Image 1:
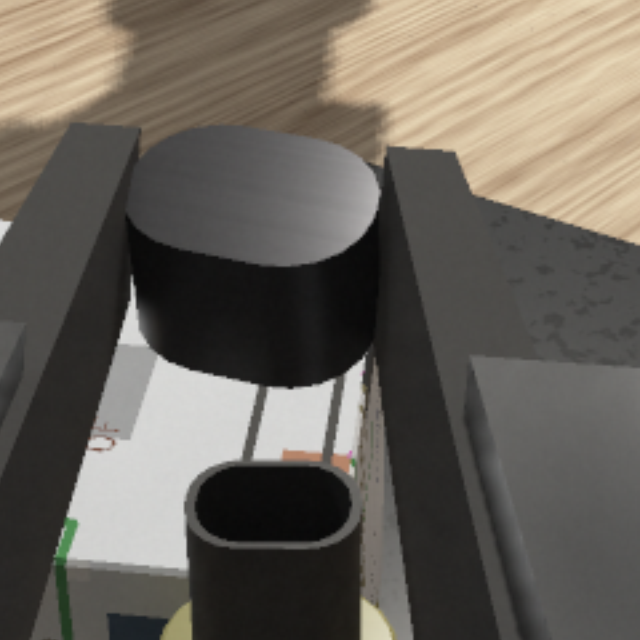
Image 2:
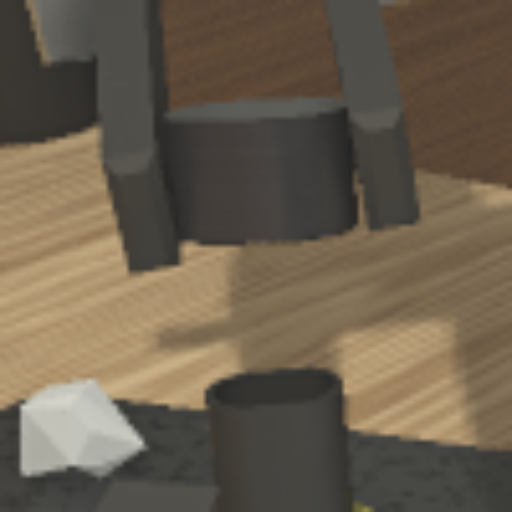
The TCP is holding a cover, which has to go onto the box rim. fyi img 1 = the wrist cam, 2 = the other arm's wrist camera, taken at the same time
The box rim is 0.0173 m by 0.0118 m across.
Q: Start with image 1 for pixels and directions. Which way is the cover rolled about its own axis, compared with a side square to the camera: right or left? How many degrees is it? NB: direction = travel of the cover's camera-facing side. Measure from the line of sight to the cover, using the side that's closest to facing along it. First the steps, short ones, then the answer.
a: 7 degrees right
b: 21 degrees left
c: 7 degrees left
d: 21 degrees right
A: Across its bottom, its midline runs from (146, 290) to (375, 337)
Square to the camera, that would run from (137, 321) to (378, 305)
So it's rolled about 21° left
So: b
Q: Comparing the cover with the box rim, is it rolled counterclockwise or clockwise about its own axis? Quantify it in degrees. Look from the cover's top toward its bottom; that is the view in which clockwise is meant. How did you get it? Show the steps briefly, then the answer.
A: Across its bottom, its midline runs from (146, 290) to (375, 337)
Matched to the box rim, that would run from (137, 313) to (379, 313)
So it's rolled about 16° clockwise
So: 16 degrees clockwise
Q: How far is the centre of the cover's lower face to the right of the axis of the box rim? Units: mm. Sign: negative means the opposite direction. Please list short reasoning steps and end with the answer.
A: Bottom at (258, 313), box rim at (273, 502)
Gap along the axis ≈ 21.3 mm
Pushed straight on, it lands at (263, 489)
Its miss has a component of 8.8 px left
Scale that way ≈ 10.23 px/mm
Offset = 8.8 / 10.23 = 0.9 mm
So: -0.9
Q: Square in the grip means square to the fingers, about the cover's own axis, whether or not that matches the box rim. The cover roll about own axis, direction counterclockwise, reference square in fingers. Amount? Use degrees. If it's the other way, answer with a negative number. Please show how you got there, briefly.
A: Across its bottom, its midline runs from (146, 290) to (375, 337)
Square in the fingers, that would run from (138, 313) to (379, 313)
So it's rolled about 16° clockwise
So: -16
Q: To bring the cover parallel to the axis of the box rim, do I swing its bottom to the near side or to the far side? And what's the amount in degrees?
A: 8 degrees to the near side
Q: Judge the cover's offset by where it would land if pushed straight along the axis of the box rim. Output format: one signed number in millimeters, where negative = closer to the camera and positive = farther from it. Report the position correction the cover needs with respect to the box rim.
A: -1.8
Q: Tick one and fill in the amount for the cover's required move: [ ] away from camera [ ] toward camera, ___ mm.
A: Toward camera, 1.8 mm
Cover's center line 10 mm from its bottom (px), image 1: (253, 232)
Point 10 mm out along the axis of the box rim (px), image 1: (270, 422)
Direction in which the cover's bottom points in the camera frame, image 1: [0.03, 0.83, 0.56]
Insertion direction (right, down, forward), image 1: [0.02, 0.90, 0.43]
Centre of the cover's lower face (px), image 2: (266, 230)
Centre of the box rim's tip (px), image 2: (274, 387)
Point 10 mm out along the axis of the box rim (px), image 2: (266, 313)
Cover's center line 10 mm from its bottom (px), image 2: (260, 149)
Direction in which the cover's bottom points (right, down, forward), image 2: [0.06, 0.97, 0.21]
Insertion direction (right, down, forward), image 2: [0.06, 0.93, 0.35]
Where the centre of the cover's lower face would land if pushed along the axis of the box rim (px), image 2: (282, 392)
